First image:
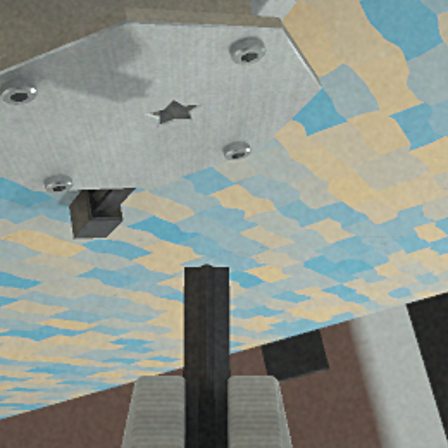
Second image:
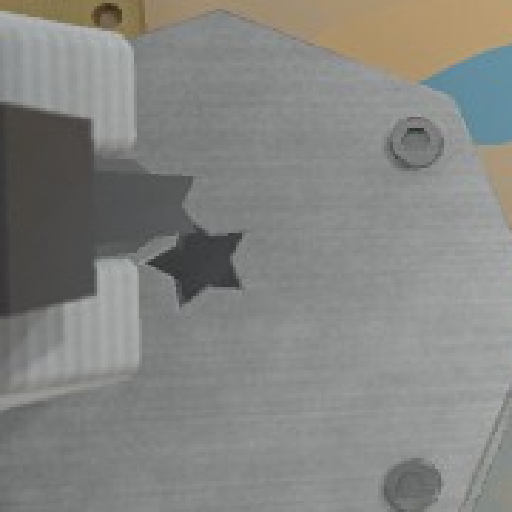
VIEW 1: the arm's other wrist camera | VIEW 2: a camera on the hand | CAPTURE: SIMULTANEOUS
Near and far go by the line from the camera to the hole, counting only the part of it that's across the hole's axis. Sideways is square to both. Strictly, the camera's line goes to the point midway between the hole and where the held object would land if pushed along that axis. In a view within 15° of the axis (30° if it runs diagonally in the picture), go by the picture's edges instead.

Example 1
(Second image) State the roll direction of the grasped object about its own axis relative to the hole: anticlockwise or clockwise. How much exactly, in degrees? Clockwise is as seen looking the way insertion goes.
Anticlockwise, 1 degree
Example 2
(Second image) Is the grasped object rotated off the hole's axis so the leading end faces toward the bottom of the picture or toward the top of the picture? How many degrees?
Up, 8 degrees
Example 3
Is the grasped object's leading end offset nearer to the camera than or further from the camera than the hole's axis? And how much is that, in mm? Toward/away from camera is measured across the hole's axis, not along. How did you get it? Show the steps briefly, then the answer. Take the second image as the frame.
The second image: leading end at x=152, y=205, hole at x=197, y=260
The first image: leading end at x=206, y=268, hole at x=174, y=113
Let g be the gap along the axis, d the offset away from the second image's camera, and s the offset downward in the second image
s ≈ -2.6 mm
In the second image it looks 6.4 mm out along the axis: 0.29 g + 0.96 d + 0.02 s = 6.4
In the first image it looks 32.6 mm out along the axis: 0.9 g - 0.34 d - 0.26 s = 32.6
Solving: g = 34.1 mm, d = -3.6 mm
So: Nearer, 3.6 mm
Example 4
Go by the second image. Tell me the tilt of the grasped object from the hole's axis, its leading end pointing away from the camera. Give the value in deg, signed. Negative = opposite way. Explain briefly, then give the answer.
Leading end at x=152, y=205
30 mm back along its center line: x=50, y=208
If it were straight, that would be at x=32, y=131
The difference has a component of 61.1 px nearer to the camera
At about 13.62 px/mm, that's 61.1 / 13.62 = 4.5 mm
Its back end leans asin(4.5 / 30) = 9° that way, so its leading end points further from the camera
So: 9
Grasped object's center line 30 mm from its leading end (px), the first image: x=206, y=423
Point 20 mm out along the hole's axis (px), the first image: x=192, y=198
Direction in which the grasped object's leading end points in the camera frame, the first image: [0.00, -0.93, 0.36]
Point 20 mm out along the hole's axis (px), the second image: x=147, y=233
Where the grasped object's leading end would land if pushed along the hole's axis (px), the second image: x=236, y=257
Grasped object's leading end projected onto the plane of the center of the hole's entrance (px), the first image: x=176, y=122
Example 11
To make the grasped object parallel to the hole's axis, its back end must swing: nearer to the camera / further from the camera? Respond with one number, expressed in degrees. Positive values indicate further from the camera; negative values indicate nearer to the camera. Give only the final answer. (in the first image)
-2
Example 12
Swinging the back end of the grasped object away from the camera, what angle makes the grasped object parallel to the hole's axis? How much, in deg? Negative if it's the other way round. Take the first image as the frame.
-2
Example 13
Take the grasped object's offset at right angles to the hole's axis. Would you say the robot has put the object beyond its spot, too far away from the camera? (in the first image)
Yes
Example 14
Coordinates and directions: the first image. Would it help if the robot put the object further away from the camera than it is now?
No
